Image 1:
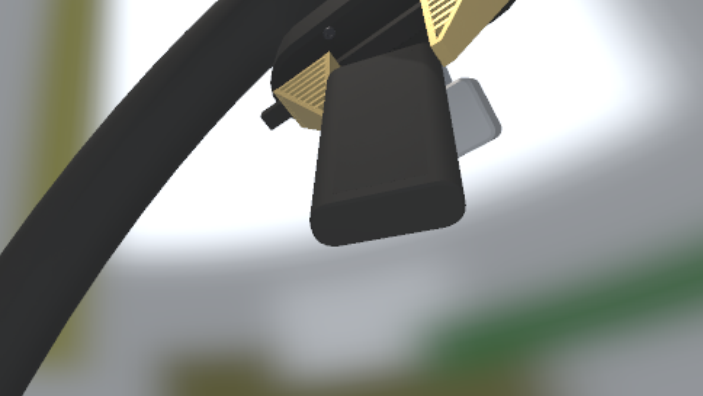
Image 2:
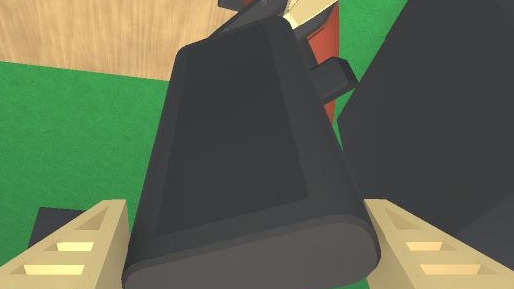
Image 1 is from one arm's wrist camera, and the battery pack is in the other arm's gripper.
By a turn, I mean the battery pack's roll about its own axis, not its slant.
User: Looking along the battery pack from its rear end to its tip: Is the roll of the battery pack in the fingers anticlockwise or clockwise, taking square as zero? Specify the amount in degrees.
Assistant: 20 deg anticlockwise
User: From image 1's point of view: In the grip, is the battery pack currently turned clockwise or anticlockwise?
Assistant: clockwise
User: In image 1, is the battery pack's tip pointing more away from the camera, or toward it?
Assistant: toward
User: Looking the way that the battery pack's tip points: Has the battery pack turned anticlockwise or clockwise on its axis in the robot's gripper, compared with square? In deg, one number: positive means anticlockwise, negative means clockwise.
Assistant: 20
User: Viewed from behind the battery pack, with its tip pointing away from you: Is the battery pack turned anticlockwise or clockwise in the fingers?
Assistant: anticlockwise
